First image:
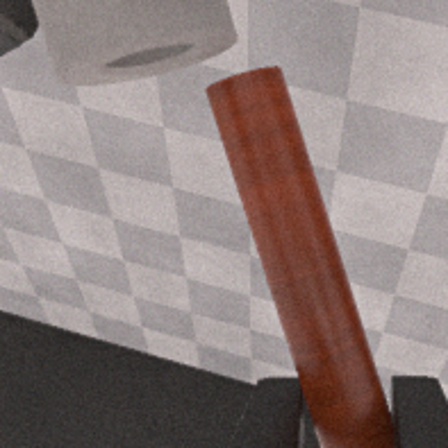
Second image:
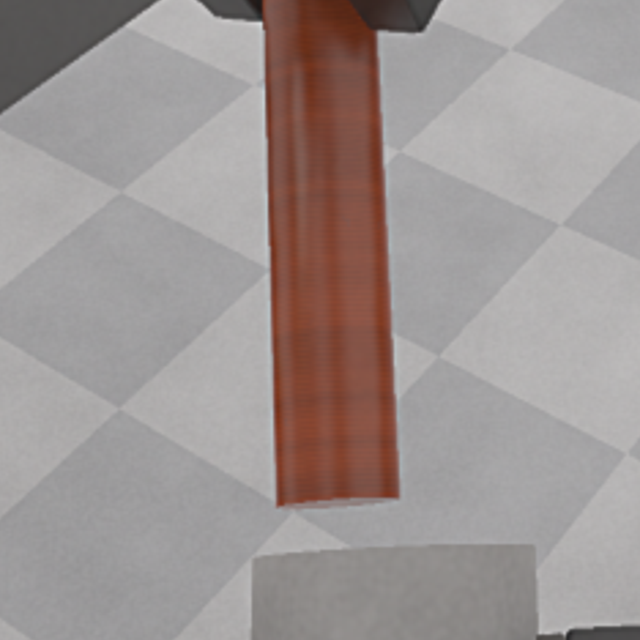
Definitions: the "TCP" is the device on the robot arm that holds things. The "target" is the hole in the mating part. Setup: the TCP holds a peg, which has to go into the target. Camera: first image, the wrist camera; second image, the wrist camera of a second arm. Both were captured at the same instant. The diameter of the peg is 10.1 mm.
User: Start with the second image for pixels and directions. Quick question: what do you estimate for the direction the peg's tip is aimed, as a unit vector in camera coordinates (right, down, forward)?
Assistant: [0.08, 0.94, -0.33]
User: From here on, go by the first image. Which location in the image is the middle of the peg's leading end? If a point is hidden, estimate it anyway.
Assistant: (243,79)
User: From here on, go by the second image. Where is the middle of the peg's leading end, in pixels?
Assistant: (338,503)
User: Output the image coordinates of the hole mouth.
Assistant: (394,552)
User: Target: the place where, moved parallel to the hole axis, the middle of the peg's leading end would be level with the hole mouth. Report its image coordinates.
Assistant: (338,560)
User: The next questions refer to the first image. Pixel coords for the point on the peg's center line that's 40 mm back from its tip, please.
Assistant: (337,372)
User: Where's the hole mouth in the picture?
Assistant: (151,60)
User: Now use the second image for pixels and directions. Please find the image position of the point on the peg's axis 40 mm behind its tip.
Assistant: (321,35)
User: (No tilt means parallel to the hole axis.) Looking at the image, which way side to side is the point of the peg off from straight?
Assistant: Right
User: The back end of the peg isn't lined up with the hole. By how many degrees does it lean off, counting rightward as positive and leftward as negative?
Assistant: -2.1°
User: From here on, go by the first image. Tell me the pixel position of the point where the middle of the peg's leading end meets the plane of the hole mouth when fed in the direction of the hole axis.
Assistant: (233,46)
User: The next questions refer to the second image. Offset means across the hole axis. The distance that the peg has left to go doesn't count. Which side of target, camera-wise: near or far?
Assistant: Far.
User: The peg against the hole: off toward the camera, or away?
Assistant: away
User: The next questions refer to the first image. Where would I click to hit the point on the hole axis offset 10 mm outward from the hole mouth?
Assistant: (176,141)
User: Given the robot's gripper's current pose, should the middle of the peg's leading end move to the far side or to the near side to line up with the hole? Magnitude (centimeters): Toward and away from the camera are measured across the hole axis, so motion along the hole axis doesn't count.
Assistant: near side, 0.37 cm
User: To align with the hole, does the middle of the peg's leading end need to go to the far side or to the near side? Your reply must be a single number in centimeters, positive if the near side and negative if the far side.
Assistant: 0.37
